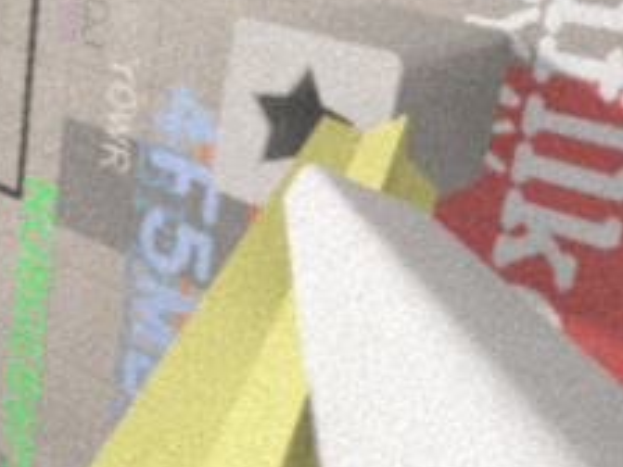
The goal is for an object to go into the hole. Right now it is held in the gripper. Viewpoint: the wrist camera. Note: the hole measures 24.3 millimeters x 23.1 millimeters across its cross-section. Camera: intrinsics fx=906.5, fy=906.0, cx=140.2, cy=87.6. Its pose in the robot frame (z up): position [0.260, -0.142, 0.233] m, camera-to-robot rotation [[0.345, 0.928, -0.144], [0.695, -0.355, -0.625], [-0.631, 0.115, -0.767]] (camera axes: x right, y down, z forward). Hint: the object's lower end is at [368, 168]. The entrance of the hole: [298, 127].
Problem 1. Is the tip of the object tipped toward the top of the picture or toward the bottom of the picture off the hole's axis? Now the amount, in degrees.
13° up
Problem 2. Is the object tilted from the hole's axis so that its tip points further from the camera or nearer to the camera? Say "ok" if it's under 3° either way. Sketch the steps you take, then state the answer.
Tip at [368, 168]
50 mm back along its center line: [317, 289]
If it were straight, that would be at [213, 233]
The difference has a component of 68.2 px nearer to the camera
At about 5.96 px/mm, that's 68.2 / 5.96 = 11.4 mm
Its rear end leans asin(11.4 / 50) = 13° that way, so its tip points further from the camera
Final answer: further
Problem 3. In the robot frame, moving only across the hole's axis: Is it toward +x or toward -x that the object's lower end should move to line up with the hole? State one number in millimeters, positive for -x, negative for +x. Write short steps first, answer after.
Move toward the bottom of the picture ≈ -12.0 mm, along [1.00, -0.02, 0.00]
Move further from the camera ≈ 19.2 mm, along [-0.02, -1.00, 0.00]
x: -12.0 × 1.0 + 19.2 × -0.02 = -12.4 mm
Final answer: 12.4
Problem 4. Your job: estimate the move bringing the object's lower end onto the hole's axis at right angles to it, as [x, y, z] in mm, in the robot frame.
[-12.5, -18.9, 0.0]
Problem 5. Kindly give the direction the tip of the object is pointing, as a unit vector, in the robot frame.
[-0.23, -0.22, -0.95]
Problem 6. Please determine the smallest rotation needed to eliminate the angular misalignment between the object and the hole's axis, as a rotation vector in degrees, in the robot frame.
[13, -13, 0]
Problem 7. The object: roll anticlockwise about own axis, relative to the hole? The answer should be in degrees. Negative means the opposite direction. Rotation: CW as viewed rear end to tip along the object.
-23
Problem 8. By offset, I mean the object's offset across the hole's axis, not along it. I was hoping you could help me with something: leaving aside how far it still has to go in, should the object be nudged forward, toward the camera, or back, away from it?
back
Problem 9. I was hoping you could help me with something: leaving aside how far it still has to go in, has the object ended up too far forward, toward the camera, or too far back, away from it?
forward
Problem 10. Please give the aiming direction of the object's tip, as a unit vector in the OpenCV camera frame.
[0.36, -0.24, 0.90]
